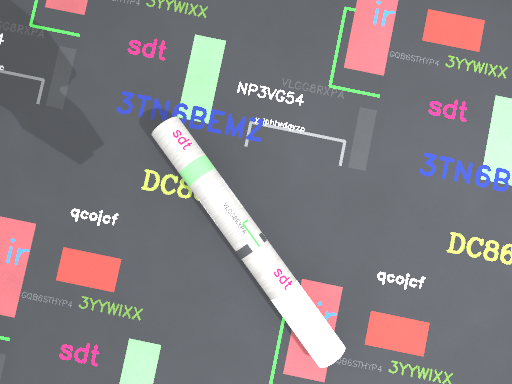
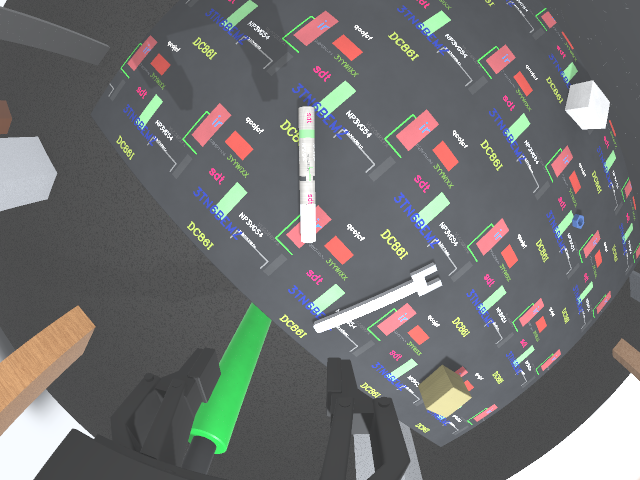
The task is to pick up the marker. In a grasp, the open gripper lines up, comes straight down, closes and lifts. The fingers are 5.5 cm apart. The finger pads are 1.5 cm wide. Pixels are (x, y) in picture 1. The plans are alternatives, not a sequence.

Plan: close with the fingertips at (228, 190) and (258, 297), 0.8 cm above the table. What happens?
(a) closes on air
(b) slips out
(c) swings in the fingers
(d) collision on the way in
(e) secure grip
d

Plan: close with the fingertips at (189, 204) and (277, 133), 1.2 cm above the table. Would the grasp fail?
Yes.

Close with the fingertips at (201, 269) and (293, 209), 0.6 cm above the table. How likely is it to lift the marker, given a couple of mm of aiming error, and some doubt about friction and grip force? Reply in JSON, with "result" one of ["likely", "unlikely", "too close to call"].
{"result": "likely"}

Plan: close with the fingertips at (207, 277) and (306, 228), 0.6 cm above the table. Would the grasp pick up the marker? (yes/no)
yes
